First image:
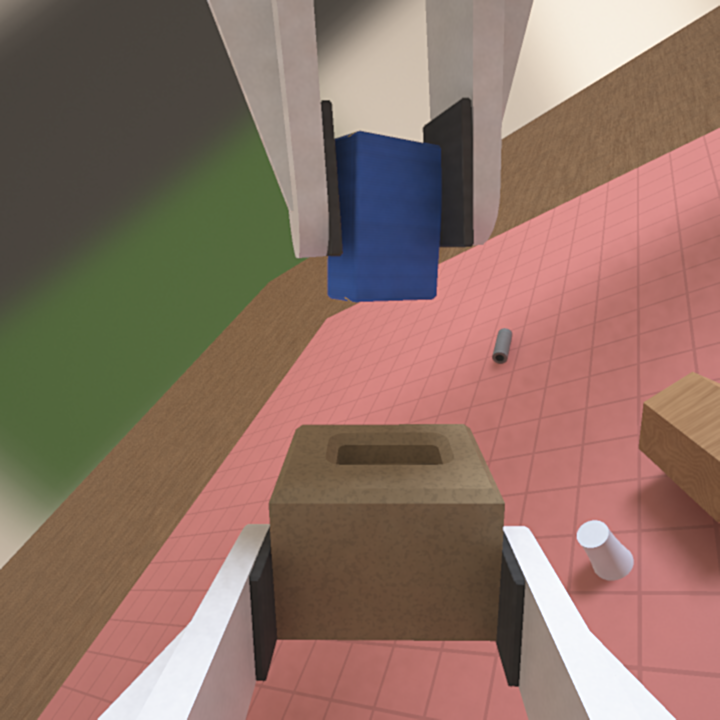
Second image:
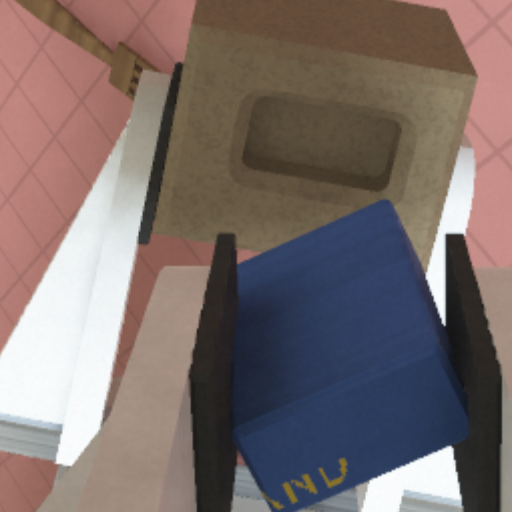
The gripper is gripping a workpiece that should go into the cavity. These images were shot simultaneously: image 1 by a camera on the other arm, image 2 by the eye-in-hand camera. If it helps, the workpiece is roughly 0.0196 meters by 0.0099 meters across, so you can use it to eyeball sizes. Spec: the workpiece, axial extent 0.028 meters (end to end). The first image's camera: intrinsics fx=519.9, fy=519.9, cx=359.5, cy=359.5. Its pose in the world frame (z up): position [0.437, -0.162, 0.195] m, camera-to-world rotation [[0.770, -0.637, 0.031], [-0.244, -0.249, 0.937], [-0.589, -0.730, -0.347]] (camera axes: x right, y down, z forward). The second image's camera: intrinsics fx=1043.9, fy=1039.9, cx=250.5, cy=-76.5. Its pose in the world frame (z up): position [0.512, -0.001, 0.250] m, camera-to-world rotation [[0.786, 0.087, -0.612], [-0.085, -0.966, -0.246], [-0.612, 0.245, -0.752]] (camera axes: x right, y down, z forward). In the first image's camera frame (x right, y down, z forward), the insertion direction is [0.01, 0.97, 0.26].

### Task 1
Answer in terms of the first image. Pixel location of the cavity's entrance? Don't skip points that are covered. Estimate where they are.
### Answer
(388, 447)

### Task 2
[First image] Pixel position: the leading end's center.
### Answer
(382, 299)

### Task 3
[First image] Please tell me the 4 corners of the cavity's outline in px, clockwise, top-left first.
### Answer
(338, 436), (437, 436), (444, 460), (334, 460)

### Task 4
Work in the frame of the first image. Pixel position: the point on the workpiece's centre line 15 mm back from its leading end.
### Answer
(385, 217)

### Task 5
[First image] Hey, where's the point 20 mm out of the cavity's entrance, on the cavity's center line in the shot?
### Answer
(388, 352)

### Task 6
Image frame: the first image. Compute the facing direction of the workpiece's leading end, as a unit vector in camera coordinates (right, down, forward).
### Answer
[-0.03, 0.98, 0.20]

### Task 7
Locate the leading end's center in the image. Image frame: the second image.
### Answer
(325, 266)

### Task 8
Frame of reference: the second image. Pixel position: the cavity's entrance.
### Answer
(322, 150)

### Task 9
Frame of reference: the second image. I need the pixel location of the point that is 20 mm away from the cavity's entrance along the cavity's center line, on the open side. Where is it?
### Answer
(329, 226)

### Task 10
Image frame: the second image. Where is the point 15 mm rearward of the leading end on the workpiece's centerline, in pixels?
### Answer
(340, 346)

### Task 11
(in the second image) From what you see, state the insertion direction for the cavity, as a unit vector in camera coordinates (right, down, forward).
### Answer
[0.02, -0.25, 0.97]

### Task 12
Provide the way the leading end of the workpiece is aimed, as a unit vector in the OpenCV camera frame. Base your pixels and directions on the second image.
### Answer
[-0.03, -0.19, 0.98]

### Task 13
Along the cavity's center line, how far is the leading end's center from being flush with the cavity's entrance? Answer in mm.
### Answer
30 mm

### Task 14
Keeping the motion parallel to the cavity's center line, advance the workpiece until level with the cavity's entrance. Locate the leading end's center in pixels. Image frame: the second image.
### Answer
(315, 143)

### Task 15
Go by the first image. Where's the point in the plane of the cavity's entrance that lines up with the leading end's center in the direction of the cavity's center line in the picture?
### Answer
(383, 445)

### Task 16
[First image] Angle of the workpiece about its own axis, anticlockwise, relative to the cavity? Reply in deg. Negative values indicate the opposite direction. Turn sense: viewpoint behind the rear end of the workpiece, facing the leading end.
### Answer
35.9

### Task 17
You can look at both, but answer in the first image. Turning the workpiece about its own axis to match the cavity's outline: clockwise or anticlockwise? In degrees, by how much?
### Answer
35.9° clockwise

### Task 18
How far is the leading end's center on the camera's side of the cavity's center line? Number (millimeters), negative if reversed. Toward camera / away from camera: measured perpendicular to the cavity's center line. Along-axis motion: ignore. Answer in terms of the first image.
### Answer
-1

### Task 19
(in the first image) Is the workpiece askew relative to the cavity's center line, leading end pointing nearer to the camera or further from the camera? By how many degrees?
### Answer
3.9° nearer

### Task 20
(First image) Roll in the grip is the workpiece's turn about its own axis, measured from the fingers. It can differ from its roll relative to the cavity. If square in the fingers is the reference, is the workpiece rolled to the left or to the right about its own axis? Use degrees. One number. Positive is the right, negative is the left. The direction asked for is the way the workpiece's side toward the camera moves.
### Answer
23.1

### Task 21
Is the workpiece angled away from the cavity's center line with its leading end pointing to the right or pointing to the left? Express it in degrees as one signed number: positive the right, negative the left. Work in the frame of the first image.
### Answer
-2.1

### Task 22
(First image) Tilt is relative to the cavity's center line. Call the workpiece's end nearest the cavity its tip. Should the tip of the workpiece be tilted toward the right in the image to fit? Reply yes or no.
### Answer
yes
